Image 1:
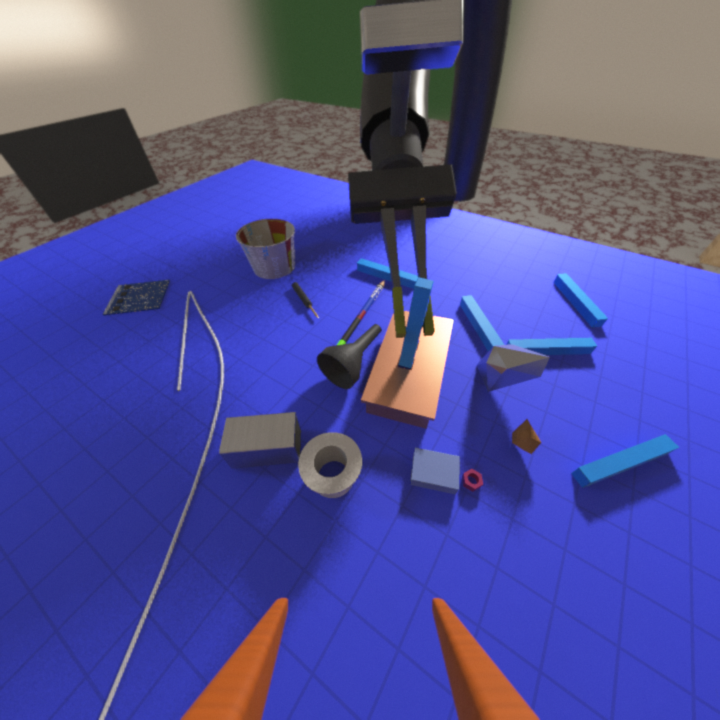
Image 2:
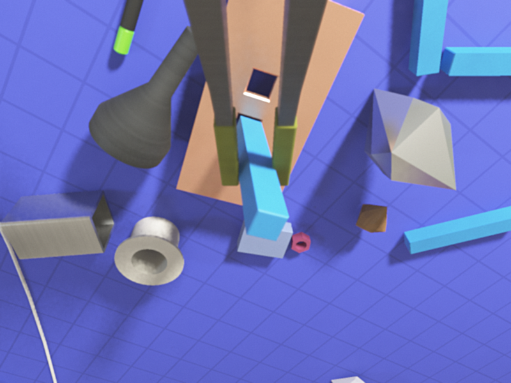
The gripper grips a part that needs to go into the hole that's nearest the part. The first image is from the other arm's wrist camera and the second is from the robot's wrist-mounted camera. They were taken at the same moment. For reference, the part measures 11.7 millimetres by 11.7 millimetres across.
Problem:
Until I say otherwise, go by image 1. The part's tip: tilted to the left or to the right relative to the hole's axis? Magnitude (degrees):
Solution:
left, 3°
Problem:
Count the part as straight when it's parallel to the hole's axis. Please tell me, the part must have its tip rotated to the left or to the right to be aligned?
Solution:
To the right.
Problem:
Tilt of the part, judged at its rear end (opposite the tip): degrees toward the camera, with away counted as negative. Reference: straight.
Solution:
-2°
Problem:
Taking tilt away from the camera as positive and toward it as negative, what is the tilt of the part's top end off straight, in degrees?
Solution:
+2°
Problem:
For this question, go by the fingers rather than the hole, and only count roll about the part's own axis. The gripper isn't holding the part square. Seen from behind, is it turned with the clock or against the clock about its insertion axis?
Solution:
It's turned with the clock.
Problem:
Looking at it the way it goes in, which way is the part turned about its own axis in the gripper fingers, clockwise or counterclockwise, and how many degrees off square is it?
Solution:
21° clockwise
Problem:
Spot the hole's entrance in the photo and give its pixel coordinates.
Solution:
[405, 362]
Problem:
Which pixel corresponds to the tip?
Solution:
[406, 362]
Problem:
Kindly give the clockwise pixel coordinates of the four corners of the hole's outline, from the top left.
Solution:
[400, 356], [414, 359], [411, 369], [397, 366]
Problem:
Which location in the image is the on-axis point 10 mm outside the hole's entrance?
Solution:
[406, 355]
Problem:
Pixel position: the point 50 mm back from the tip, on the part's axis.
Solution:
[415, 320]
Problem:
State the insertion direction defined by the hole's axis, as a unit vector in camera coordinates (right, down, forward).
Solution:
[0.01, 0.65, 0.76]
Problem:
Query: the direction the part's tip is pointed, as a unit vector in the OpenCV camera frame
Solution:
[-0.04, 0.67, 0.74]
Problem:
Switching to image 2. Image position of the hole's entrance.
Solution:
[245, 127]
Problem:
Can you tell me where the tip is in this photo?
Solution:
[247, 128]
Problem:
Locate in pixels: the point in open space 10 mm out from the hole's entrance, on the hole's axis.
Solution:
[246, 136]
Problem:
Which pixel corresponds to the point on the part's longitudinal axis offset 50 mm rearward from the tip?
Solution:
[257, 176]
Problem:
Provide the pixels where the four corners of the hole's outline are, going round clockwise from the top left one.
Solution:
[238, 113], [261, 120], [253, 141], [230, 134]
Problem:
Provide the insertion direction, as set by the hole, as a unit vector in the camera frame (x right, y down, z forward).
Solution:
[-0.05, -0.57, 0.82]
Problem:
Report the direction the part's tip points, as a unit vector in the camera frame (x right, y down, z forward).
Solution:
[-0.10, -0.56, 0.83]
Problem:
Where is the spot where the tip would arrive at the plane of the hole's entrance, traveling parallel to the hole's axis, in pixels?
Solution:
[247, 127]
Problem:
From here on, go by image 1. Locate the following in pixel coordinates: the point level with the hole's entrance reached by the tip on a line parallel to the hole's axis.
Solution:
[406, 362]
